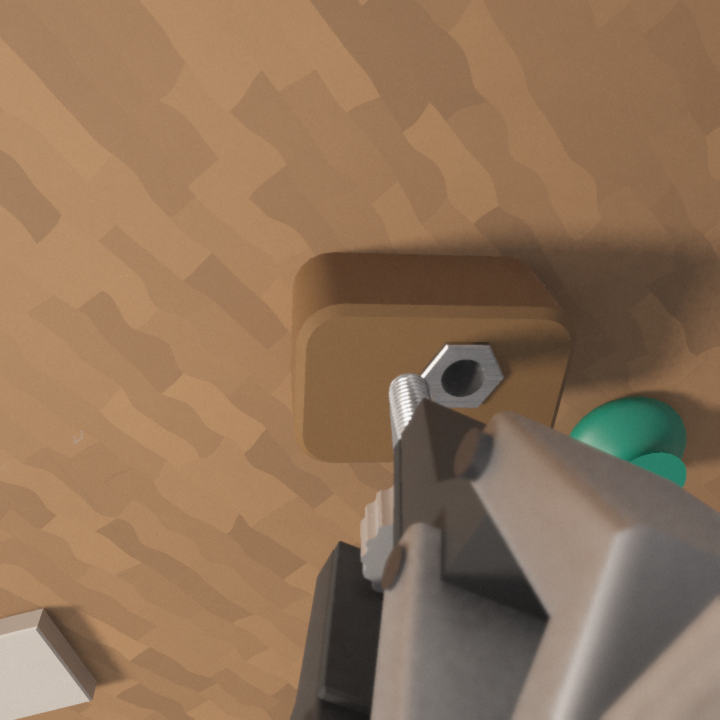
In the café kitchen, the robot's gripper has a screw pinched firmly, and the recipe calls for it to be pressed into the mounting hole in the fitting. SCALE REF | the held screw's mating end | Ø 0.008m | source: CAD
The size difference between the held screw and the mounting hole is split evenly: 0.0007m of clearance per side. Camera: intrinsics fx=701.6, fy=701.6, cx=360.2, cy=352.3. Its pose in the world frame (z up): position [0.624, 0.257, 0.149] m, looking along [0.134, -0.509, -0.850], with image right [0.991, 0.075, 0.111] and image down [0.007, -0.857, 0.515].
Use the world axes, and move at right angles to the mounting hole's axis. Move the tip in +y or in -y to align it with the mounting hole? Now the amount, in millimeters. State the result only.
-y, 3.2 mm
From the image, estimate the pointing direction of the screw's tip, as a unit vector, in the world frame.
[0.11, 0.00, -0.99]
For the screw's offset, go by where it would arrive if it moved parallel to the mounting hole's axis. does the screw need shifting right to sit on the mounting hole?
yes
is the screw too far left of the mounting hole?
yes
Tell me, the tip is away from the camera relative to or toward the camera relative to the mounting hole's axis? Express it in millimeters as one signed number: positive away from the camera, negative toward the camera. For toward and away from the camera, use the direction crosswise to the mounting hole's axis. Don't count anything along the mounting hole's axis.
-8.4
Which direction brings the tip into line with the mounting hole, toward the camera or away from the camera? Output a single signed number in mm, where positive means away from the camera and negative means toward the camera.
8.4
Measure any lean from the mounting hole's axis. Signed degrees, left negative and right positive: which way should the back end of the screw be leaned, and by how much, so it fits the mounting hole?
+5.5°
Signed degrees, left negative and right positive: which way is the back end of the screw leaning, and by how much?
-5.5°
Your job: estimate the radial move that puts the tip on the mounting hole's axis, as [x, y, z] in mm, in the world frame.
[13.4, -3.2, 0.0]
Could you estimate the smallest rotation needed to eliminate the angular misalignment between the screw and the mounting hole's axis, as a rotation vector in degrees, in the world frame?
[0, 6, 0]
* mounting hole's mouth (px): [463, 378]
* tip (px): [409, 389]
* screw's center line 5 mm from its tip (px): [410, 404]
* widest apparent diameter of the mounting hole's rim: 45 px
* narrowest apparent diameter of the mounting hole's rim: 36 px
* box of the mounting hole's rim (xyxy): [441, 359, 485, 396]
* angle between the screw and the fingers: 5.2 degrees
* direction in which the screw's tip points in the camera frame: [-0.01, -0.51, 0.86]
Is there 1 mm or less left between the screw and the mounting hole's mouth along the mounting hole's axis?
no
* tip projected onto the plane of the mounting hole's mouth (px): [401, 365]
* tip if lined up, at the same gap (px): [473, 402]
